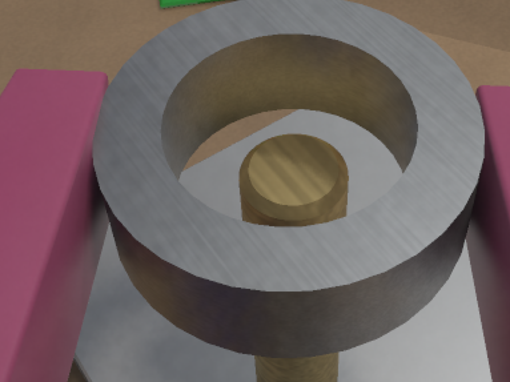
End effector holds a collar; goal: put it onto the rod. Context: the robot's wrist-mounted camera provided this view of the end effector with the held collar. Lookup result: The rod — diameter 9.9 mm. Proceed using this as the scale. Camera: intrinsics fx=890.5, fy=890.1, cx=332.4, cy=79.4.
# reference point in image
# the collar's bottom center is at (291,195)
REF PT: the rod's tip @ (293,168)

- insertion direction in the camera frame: [-0.02, 0.70, 0.72]
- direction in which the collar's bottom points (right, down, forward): [-0.02, 0.70, 0.72]
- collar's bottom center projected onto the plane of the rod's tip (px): (292,203)
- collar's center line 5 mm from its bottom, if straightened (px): (291,157)
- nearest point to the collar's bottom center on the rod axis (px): (293,160)

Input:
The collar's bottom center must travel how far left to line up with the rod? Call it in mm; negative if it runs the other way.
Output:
-0.2

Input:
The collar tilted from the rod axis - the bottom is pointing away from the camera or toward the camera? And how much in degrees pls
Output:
0.0°

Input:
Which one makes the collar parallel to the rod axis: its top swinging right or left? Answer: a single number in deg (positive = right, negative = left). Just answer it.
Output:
0.1

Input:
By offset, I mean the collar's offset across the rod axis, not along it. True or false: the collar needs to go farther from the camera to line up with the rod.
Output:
True

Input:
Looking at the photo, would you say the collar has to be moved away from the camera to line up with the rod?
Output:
Yes

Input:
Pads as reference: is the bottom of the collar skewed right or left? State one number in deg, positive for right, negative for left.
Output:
2.2
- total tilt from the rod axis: 0.1°
